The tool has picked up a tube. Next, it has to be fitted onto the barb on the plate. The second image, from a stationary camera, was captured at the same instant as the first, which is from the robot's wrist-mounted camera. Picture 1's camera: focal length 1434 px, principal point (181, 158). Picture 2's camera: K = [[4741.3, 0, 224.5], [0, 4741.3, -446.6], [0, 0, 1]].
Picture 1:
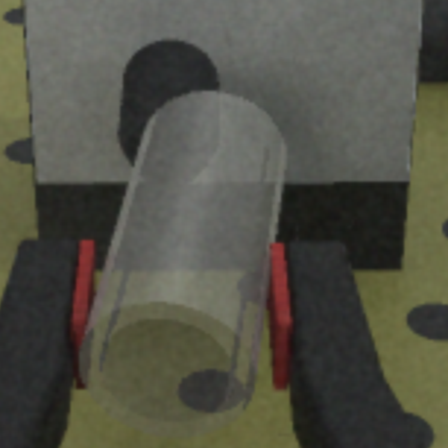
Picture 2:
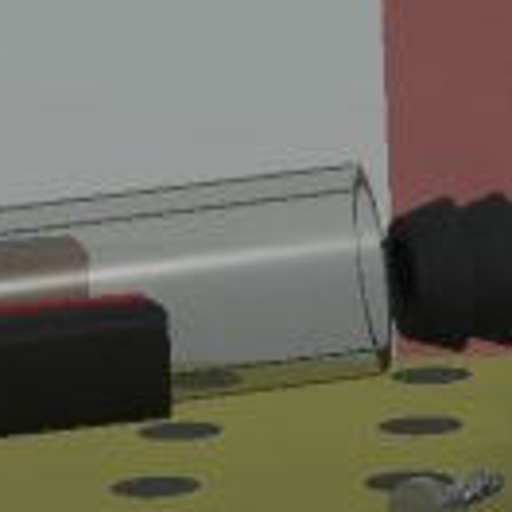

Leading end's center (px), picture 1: (213, 152)
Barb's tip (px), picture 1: (168, 151)
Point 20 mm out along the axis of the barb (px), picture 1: (166, 226)
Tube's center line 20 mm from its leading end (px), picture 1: (195, 237)
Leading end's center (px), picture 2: (372, 268)
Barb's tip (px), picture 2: (401, 278)
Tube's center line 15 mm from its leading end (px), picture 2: (217, 288)
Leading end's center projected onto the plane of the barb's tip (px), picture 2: (419, 264)
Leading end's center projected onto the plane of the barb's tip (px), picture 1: (213, 136)

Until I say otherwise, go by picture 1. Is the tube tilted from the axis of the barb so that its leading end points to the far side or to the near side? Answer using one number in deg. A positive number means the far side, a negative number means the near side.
-4

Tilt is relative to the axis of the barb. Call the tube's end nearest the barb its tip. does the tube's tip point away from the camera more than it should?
no

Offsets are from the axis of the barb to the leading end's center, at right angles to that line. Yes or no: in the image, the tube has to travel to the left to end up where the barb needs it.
Yes

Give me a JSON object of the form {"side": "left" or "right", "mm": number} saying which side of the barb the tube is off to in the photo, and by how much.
{"side": "right", "mm": 6}

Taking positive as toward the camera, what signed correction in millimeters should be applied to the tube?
-2 mm

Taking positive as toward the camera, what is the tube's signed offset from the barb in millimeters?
+2 mm

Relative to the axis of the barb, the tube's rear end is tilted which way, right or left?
Left

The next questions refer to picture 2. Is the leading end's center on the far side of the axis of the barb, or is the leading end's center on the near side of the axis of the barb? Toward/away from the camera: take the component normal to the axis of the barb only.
Near side

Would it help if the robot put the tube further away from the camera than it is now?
Yes
